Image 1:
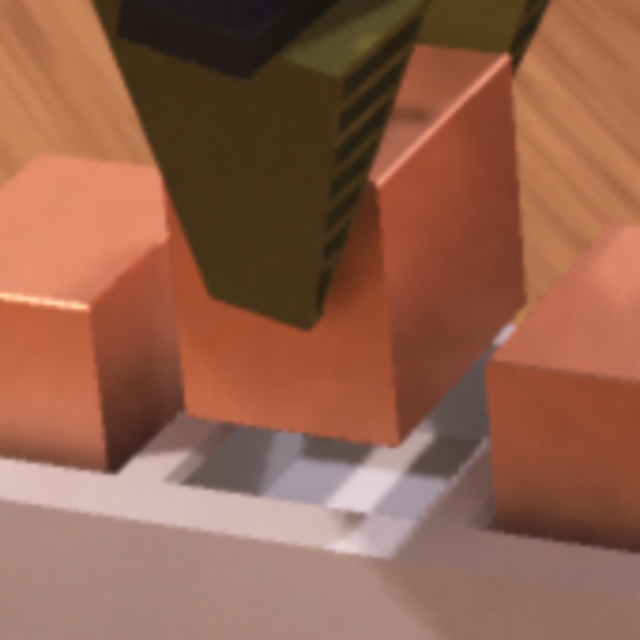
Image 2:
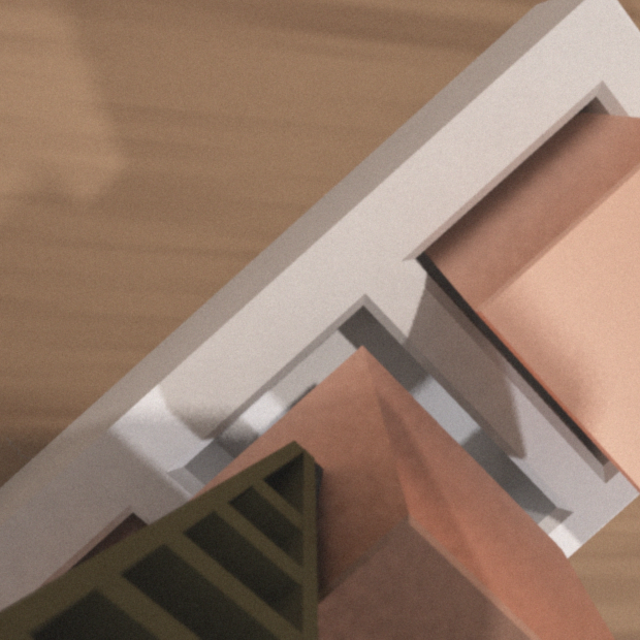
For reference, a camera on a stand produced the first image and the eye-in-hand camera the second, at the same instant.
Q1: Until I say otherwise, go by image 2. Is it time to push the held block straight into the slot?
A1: Yes. It's lined up and straight, so guide it straight in.
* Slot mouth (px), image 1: (366, 415)
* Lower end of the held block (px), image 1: (361, 361)
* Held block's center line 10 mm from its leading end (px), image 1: (355, 296)
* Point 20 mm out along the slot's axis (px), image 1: (354, 287)
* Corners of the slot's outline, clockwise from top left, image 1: (325, 326), (546, 356), (411, 513), (176, 478)
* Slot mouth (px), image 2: (381, 493)
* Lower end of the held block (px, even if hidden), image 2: (381, 526)
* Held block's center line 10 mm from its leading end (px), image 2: (391, 573)
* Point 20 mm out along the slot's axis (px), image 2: (402, 580)
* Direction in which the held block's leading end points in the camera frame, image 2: [-0.16, -0.20, 0.97]
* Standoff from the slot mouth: 9 mm
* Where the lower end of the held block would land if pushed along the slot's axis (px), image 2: (373, 491)
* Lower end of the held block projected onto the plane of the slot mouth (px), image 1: (366, 419)
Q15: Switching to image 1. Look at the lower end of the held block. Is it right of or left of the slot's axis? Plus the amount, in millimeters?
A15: 0 mm
